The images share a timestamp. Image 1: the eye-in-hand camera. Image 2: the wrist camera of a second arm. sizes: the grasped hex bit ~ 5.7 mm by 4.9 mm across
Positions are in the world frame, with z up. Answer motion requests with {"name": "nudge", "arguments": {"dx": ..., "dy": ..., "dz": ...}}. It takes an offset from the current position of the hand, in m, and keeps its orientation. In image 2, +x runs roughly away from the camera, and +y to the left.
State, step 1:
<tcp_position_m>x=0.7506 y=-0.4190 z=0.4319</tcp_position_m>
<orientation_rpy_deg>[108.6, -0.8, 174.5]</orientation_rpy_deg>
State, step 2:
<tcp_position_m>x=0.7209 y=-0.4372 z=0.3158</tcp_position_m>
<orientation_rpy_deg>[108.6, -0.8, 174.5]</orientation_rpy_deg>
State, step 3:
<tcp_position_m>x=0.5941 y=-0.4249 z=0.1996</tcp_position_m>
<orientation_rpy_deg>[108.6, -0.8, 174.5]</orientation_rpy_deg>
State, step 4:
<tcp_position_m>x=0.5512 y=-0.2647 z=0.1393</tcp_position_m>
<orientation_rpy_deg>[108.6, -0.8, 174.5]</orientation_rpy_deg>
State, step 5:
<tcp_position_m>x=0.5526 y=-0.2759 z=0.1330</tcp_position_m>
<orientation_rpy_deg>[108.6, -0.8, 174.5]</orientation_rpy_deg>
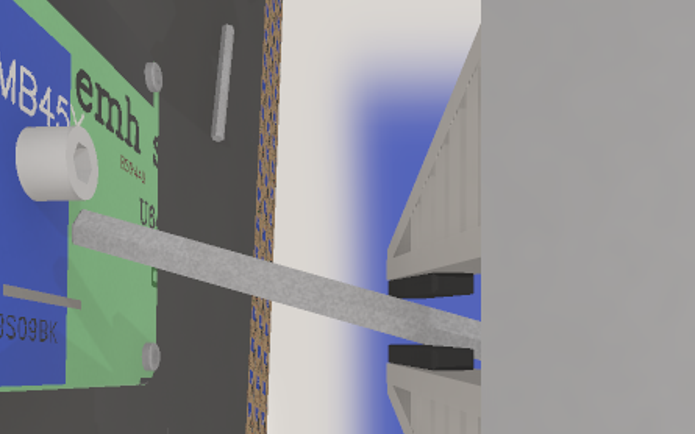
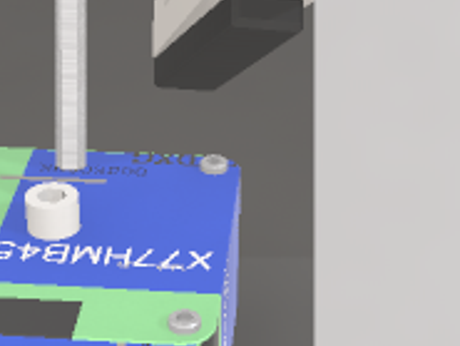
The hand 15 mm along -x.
{"name": "nudge", "arguments": {"dx": -0.0150, "dy": 0.0000, "dz": 0.0000}}
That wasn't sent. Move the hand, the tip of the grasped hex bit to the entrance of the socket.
{"name": "nudge", "arguments": {"dx": -0.0090, "dy": 0.0036, "dz": -0.0008}}
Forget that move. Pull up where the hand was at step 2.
x=0.7209 y=-0.4372 z=0.3158
